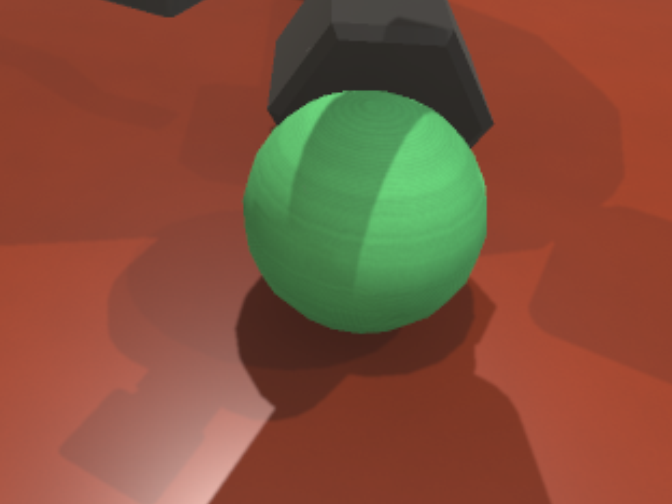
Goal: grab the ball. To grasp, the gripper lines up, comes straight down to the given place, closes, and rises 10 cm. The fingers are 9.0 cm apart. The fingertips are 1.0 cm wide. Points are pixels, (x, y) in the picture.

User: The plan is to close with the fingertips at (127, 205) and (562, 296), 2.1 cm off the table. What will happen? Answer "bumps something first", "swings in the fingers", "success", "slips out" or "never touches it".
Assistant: success
